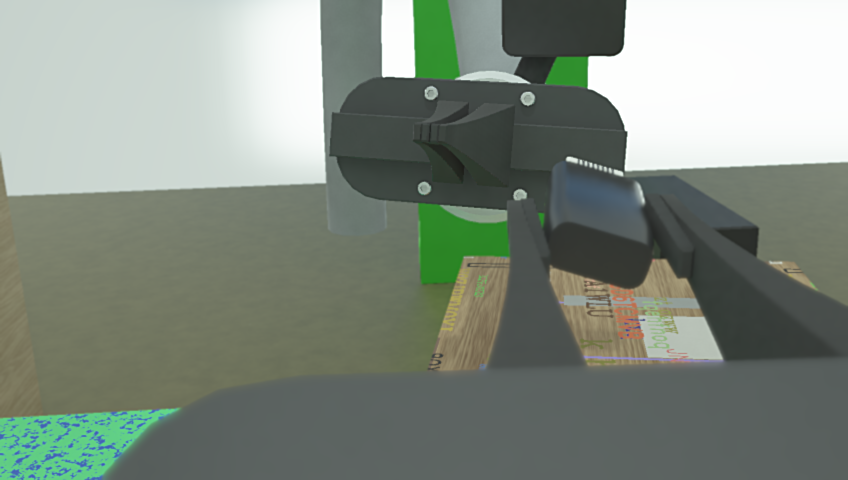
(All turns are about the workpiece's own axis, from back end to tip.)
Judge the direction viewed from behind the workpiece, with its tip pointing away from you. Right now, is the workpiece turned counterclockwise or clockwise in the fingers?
Clockwise
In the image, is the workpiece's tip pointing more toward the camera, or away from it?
Away
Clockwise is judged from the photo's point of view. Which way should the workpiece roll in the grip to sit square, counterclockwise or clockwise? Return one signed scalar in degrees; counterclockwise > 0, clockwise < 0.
17
